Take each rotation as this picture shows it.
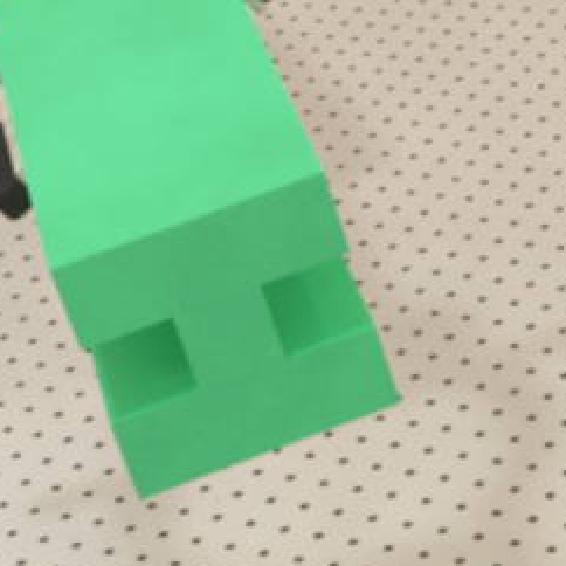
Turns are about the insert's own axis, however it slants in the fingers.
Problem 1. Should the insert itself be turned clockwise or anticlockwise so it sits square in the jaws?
anticlockwise

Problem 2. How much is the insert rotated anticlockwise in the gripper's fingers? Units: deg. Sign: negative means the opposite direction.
-24

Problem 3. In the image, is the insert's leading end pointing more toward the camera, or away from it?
toward
